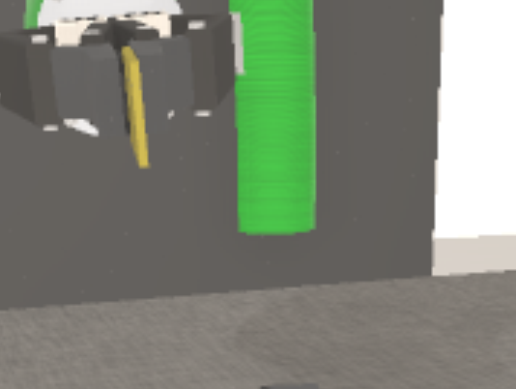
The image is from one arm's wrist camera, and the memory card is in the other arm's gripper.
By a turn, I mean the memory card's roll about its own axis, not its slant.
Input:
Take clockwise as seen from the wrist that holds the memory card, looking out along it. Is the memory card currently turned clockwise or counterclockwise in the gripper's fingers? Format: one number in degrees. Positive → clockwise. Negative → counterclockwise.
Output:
0
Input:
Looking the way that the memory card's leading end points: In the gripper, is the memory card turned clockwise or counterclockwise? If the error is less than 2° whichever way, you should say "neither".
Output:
neither
